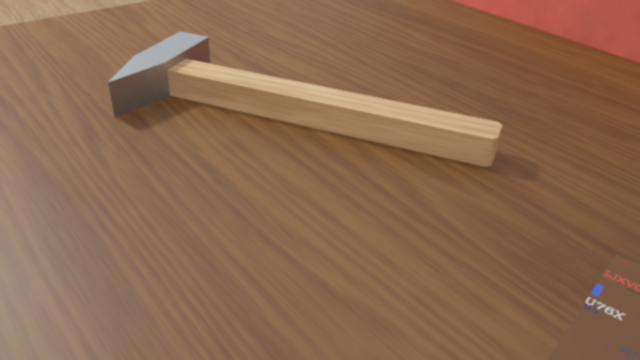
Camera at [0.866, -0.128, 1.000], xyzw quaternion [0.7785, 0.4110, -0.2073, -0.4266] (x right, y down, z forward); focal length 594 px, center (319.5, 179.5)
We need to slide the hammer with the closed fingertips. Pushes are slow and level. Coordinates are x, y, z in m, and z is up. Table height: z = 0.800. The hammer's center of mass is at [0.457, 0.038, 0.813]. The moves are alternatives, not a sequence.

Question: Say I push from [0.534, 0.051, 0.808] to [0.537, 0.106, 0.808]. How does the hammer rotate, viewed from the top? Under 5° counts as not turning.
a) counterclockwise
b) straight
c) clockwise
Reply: a

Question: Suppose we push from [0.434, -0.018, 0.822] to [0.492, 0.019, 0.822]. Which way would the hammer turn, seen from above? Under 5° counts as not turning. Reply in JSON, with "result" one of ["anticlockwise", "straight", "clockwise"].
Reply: {"result": "anticlockwise"}

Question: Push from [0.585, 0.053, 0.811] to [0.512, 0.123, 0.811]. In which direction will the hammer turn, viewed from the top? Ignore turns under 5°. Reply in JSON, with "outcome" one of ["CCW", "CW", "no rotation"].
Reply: {"outcome": "CCW"}

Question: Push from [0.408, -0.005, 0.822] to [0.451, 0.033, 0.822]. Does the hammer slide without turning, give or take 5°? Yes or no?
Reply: Yes
